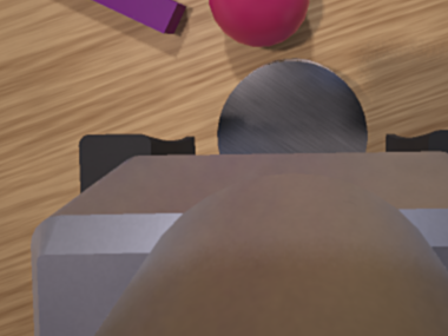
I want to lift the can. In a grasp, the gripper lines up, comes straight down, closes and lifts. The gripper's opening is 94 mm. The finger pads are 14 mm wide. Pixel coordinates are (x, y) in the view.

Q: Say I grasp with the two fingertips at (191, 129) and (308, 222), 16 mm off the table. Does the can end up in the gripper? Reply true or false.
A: false
